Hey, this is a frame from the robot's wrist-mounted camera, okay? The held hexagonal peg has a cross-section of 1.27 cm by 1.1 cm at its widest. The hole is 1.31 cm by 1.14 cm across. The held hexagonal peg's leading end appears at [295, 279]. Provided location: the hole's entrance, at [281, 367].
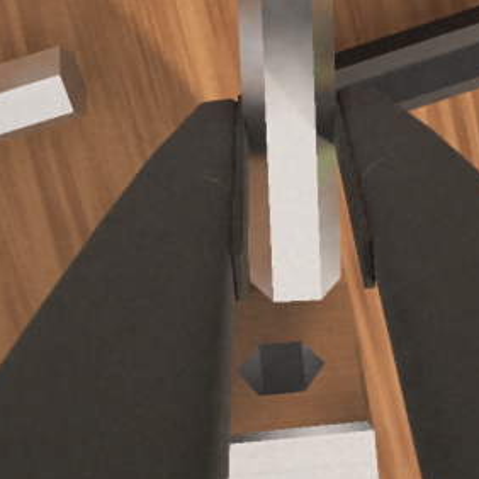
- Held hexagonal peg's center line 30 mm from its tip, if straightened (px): [275, 76]
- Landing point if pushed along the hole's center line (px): [305, 382]

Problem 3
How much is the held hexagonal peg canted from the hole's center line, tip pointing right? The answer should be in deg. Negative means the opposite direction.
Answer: -3

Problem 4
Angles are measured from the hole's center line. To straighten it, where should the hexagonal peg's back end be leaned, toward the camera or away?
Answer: It should be leaned toward the camera.

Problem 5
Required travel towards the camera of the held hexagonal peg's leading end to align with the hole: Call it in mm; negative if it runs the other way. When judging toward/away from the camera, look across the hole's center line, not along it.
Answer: -3.9
